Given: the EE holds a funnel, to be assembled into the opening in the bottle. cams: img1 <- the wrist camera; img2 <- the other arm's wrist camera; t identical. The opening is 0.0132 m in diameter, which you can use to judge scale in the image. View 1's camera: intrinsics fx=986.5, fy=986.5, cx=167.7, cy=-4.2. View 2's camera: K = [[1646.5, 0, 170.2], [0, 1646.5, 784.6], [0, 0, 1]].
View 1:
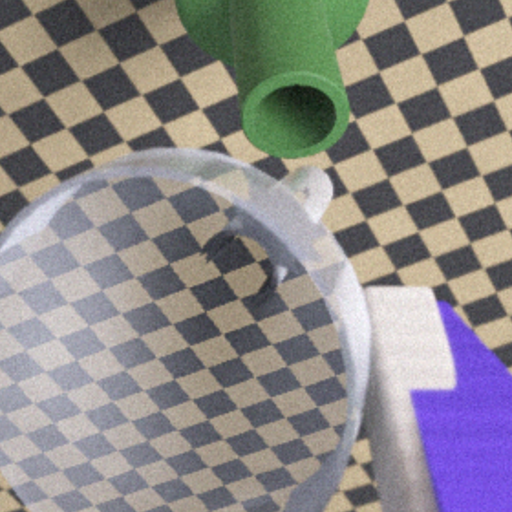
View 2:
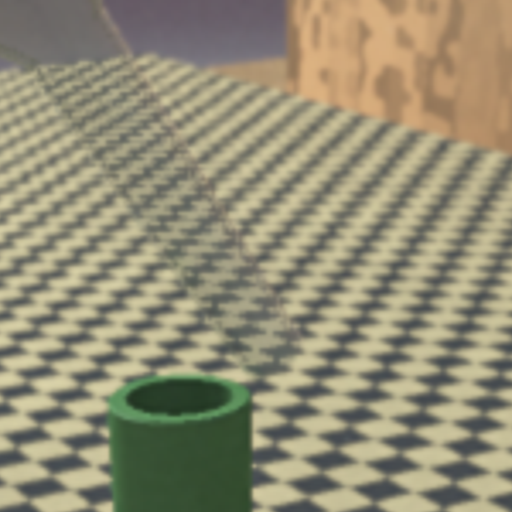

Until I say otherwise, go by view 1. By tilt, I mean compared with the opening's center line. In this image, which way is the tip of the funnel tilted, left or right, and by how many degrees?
Right, 12.2 degrees

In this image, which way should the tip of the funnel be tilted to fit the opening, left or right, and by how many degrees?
Left, 12.2 degrees

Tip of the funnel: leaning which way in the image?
Right

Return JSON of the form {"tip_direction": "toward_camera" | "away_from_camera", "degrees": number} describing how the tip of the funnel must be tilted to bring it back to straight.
{"tip_direction": "toward_camera", "degrees": 32.4}

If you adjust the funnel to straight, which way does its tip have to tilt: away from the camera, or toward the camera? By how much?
Toward the camera, 32.4 degrees

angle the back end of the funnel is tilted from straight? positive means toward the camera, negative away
+32.4°

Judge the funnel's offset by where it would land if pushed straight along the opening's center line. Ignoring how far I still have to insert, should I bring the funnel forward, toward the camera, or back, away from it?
I should bring it forward.

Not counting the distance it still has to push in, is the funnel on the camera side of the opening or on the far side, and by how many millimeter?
On the far side, 11.6 mm.
